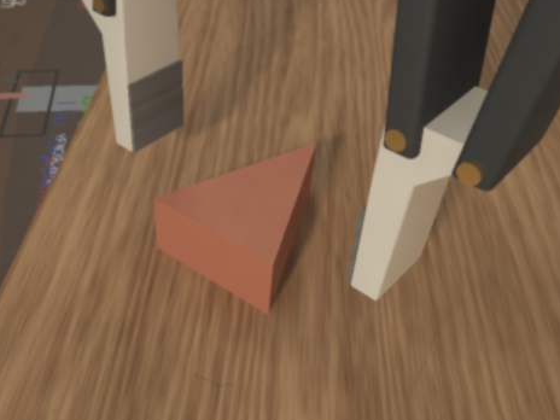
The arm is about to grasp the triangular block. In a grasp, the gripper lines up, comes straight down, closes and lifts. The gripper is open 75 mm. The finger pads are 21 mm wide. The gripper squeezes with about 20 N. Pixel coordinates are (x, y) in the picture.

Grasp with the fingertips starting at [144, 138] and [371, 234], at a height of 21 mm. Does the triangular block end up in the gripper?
No
